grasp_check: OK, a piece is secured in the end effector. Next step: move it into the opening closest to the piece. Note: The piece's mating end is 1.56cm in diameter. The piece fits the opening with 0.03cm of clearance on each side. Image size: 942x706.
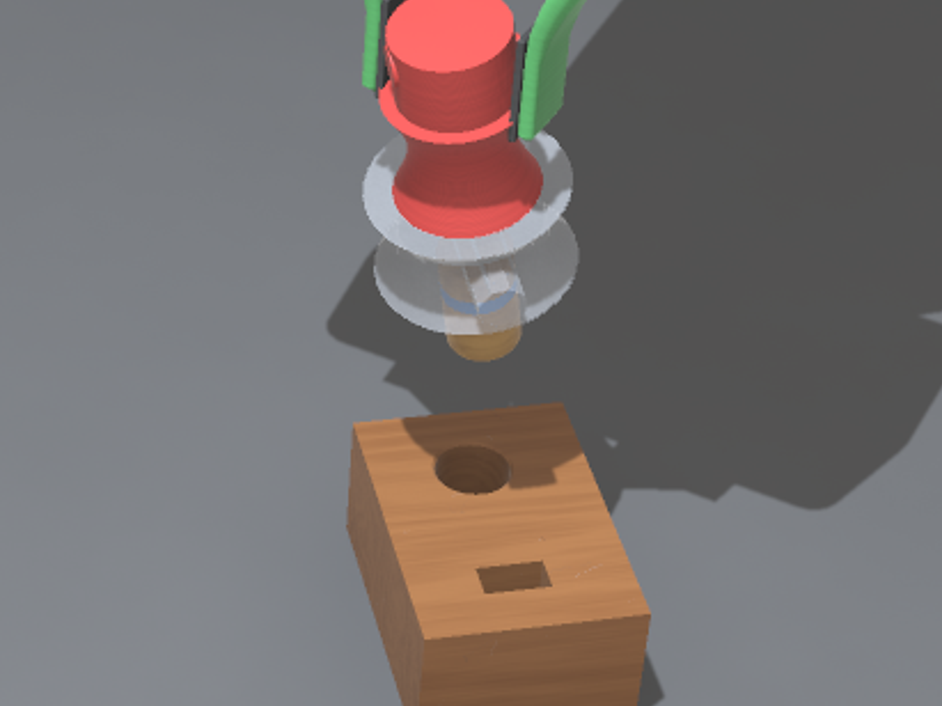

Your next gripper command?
Swing the piece's upper end 8° right and 10° to the far side, pivoting on its lower end. Move the piece 7.8 mm to the near side. Then slide it straight in.
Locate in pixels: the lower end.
(484, 334)
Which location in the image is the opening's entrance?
(473, 467)
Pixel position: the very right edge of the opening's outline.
(510, 471)
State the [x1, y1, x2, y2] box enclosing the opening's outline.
[435, 443, 510, 492]
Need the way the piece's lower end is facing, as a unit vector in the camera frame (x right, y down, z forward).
[0.13, 0.65, 0.74]
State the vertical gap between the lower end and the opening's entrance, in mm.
29.6
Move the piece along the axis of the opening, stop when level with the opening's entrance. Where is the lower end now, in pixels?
(473, 444)
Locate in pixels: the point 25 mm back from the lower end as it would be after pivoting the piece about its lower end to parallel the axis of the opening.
(493, 236)
